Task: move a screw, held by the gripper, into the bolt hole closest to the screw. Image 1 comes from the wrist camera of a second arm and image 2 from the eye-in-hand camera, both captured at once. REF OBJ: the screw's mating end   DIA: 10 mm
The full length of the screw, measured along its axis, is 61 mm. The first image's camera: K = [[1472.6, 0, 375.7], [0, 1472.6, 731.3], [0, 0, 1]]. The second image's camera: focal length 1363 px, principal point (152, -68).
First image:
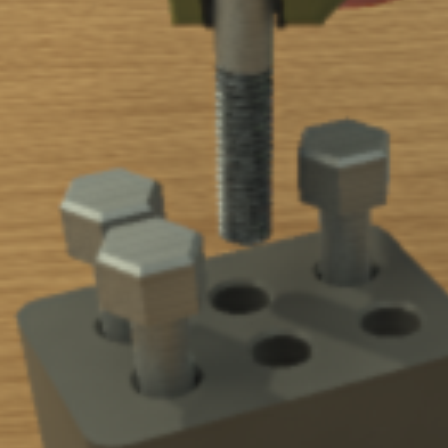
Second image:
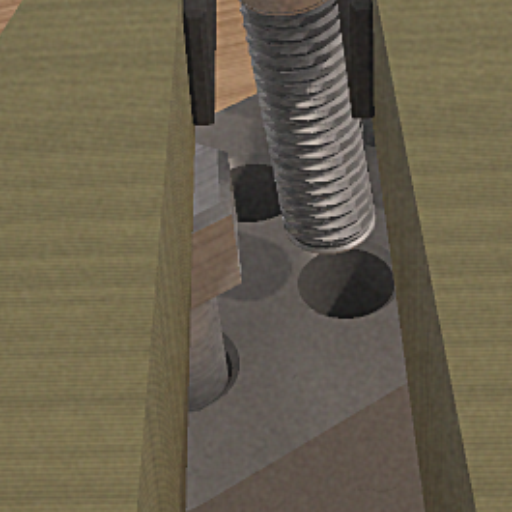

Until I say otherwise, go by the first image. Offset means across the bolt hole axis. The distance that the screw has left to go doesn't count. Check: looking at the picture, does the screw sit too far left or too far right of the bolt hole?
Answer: Too far right

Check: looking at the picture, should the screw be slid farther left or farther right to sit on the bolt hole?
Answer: Farther left

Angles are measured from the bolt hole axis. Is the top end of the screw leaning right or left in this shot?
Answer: Right.

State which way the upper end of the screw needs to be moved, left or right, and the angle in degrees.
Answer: Left, 4 degrees

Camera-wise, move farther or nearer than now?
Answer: Nearer

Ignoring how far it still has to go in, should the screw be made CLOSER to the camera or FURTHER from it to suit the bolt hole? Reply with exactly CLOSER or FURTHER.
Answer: CLOSER
